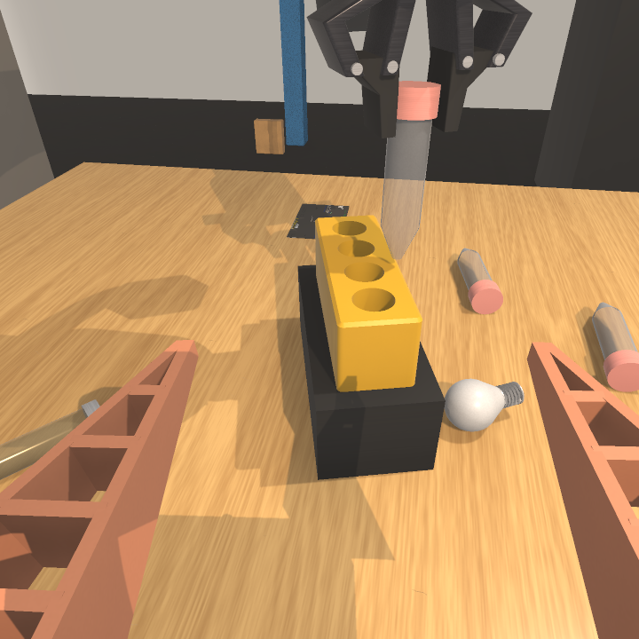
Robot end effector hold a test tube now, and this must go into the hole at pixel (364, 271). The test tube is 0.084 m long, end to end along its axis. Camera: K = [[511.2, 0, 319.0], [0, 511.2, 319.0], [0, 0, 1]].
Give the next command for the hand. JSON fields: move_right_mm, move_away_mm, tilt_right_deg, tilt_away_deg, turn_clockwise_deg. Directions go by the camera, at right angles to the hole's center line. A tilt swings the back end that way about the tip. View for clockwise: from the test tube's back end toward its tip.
{"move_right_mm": -16.7, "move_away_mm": -7.0, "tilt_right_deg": -1, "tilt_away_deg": -4, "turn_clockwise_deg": 0}
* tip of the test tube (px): (396, 257)
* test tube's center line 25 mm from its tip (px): (401, 212)
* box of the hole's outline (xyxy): [344, 262, 384, 282]
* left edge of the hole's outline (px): (344, 270)
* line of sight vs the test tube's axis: 66°
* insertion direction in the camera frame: [0.01, 0.82, 0.58]
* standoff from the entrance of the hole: 6 mm
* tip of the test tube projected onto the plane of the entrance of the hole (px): (396, 266)
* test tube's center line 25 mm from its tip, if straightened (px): (400, 213)
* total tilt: 4°
